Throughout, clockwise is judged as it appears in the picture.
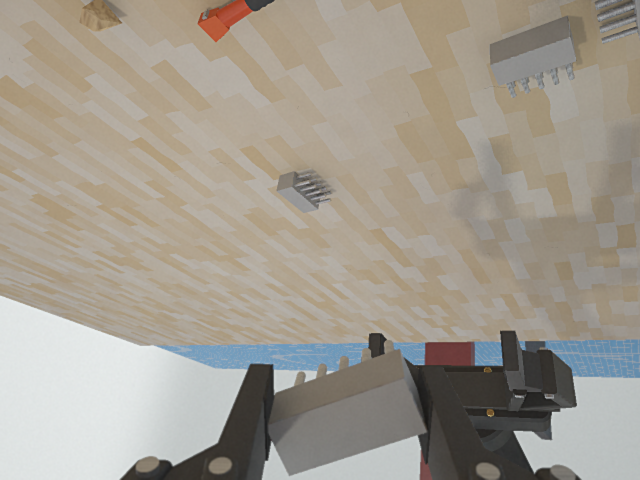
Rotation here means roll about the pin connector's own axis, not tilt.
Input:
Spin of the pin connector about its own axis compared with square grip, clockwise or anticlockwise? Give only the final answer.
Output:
Anticlockwise
